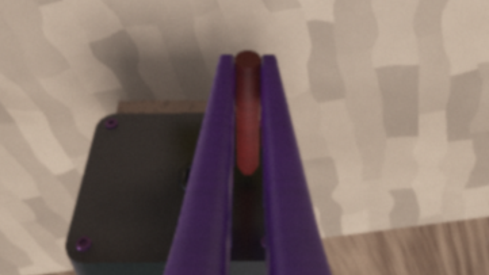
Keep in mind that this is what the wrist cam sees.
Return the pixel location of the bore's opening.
(197, 175)
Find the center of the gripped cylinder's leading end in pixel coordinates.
(247, 169)
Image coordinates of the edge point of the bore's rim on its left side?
(184, 176)
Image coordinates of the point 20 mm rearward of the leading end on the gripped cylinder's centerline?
(247, 127)
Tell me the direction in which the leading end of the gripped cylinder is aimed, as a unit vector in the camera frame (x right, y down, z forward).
[0.00, 0.74, 0.68]
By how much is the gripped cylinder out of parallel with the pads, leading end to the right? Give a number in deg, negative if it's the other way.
0
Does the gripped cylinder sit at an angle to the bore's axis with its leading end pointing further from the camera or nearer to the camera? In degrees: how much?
0°
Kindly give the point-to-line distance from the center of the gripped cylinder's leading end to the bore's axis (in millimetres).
15.7 mm
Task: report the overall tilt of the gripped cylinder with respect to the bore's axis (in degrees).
1°
